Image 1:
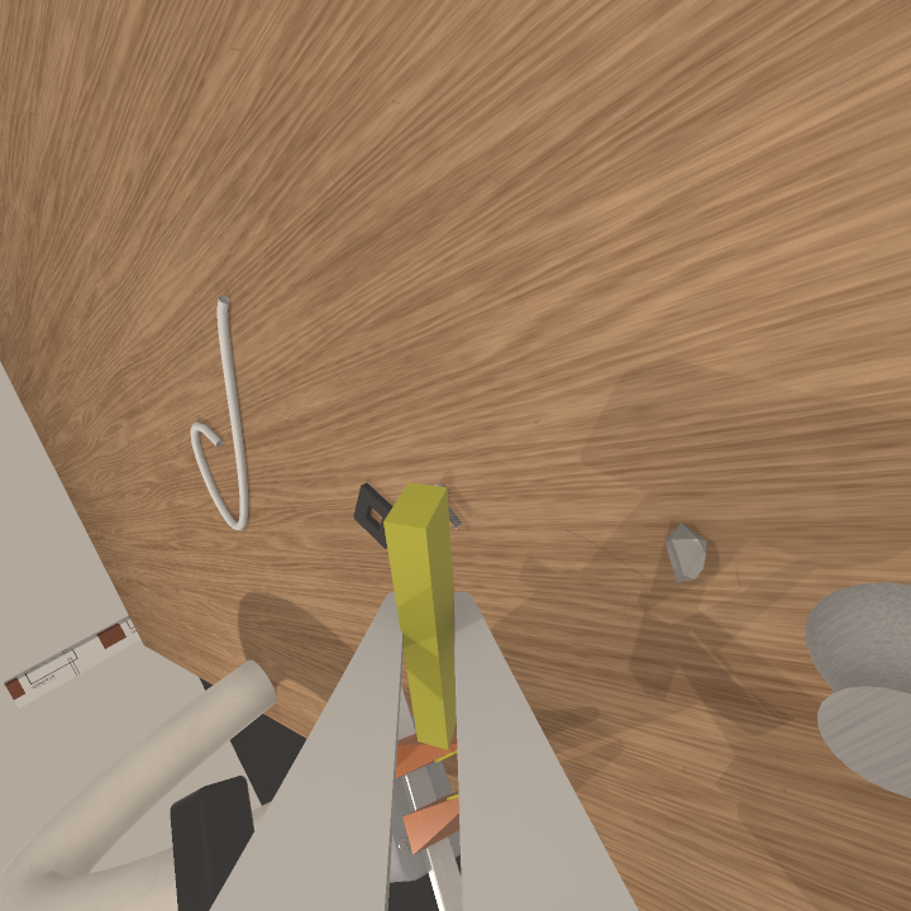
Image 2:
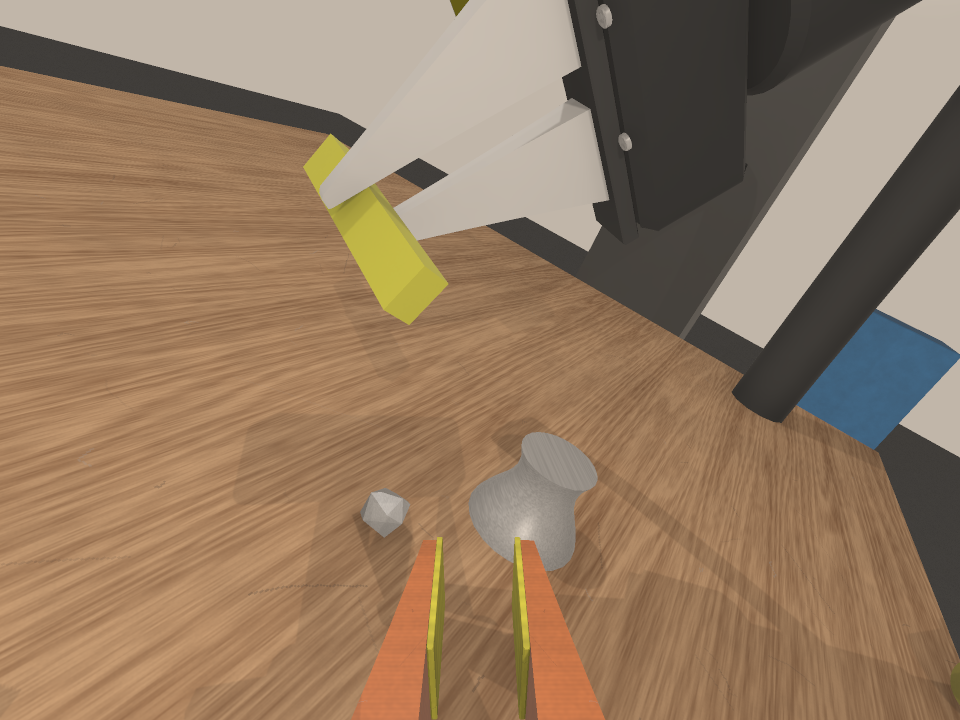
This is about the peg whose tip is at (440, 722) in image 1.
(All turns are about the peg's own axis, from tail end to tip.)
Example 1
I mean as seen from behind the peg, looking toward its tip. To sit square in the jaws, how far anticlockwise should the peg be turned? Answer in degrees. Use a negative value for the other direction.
18

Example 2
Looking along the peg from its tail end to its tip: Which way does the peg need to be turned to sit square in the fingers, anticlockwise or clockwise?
anticlockwise

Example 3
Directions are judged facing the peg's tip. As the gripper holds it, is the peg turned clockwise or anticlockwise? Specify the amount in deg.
anticlockwise, 18°

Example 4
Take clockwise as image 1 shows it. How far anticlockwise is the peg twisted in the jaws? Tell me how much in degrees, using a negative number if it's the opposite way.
-18
